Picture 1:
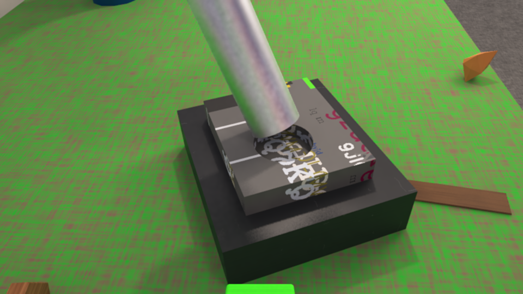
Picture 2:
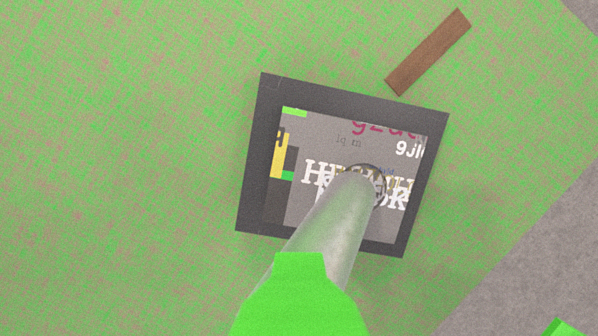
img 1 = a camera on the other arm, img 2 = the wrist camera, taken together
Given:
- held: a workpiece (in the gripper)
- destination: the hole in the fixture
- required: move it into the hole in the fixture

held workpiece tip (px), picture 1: [275, 124]
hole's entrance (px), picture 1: [283, 141]
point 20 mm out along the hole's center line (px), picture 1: [283, 115]
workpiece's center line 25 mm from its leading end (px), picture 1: [258, 88]
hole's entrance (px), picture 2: [361, 189]
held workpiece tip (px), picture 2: [351, 193]
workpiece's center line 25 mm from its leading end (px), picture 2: [341, 213]
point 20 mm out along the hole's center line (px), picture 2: [369, 199]
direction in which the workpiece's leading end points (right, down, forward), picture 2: [0.40, -0.38, 0.83]
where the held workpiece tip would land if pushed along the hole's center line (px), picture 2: [349, 189]
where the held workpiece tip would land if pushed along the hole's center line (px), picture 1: [275, 134]

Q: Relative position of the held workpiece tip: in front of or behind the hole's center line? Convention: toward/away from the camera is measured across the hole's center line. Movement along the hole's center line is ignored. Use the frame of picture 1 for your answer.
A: behind

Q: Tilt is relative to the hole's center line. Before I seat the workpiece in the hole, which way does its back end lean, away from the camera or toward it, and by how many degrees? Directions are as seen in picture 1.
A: Away from the camera, by 18 degrees.

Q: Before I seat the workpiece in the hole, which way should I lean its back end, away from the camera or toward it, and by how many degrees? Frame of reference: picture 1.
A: Toward the camera, by 18 degrees.

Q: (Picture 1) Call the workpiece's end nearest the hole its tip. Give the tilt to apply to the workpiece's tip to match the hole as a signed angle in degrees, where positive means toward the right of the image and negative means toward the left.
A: -22°

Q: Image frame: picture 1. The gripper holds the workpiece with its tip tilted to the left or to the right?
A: The tip is tilted to the right.
